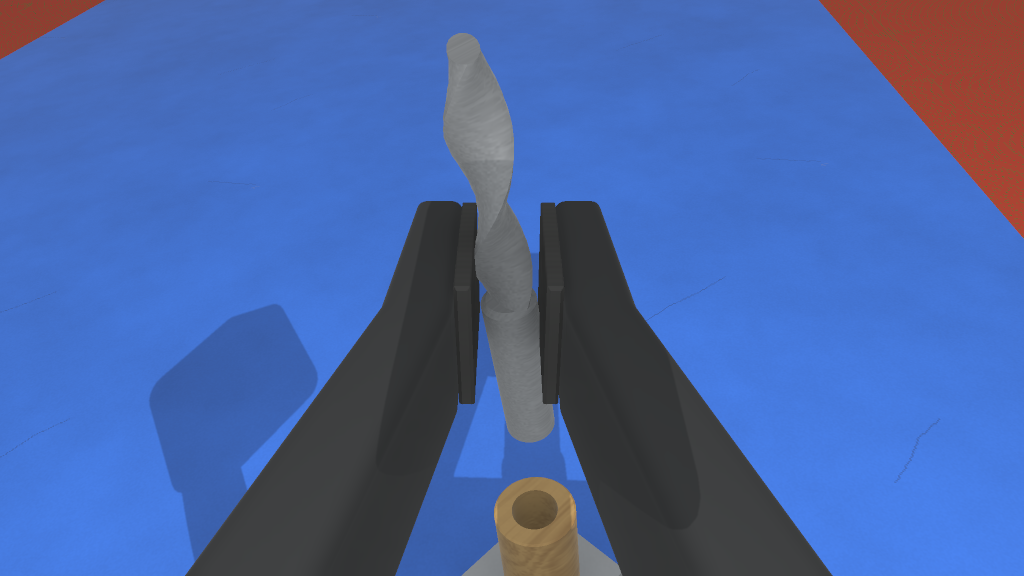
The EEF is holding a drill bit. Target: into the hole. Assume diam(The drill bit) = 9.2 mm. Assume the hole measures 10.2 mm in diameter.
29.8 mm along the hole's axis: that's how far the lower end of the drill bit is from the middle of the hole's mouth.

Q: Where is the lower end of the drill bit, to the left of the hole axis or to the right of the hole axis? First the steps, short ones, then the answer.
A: Leading end at [531, 425], hole at [534, 509]
Gap along the axis ≈ 29.8 mm
Pushed straight in, it lands at [541, 518]
Its miss has a component of 5.3 px to the right
Scale that way ≈ 4.57 px/mm
Offset = 5.3 / 4.57 = 1.2 mm
So: Right

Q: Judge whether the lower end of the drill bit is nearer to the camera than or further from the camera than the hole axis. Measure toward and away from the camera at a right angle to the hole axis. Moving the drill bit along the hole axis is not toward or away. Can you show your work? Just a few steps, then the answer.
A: Leading end at [531, 425], hole at [534, 509]
Gap along the axis ≈ 29.8 mm
Pushed straight in, it lands at [541, 518]
Its miss has a component of 9.5 px nearer to the camera
Scale that way ≈ 3.89 px/mm
Offset = 9.5 / 3.89 = 2.4 mm
So: Nearer

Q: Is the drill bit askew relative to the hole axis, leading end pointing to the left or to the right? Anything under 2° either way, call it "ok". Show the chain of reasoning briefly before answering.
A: Leading end at [531, 425]
50 mm back along its center line: [494, 220]
If it were straight, that would be at [507, 200]
The difference has a component of 15.1 px to the left
At about 6.71 px/mm, that's 15.1 / 6.71 = 2.3 mm
Its rear end leans asin(2.3 / 50) = 3° that way, so its leading end points to the right
So: Right

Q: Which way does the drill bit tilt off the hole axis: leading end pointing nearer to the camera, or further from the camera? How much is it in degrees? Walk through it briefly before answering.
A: If it were straight, the drill bit would be seen about 42° from end-on
It's seen about 37° from end-on
Its rear end leans 42 - 37 = 5° nearer to the camera, so its leading end points further from the camera
So: 5° further
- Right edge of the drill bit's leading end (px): [550, 422]
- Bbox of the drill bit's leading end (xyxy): [512, 409, 550, 441]
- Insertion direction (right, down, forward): [0.09, 0.79, 0.60]
